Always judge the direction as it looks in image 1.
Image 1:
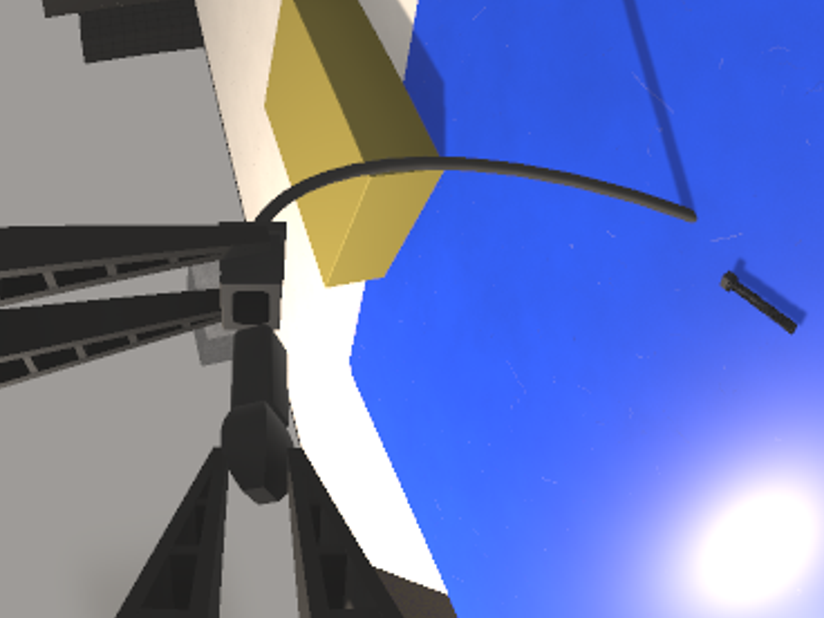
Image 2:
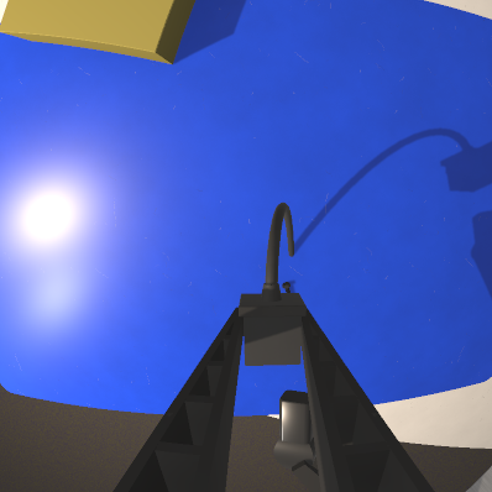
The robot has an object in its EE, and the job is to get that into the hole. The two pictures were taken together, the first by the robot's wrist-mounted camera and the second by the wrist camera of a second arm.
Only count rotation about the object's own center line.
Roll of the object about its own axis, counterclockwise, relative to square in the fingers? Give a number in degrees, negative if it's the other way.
23.3
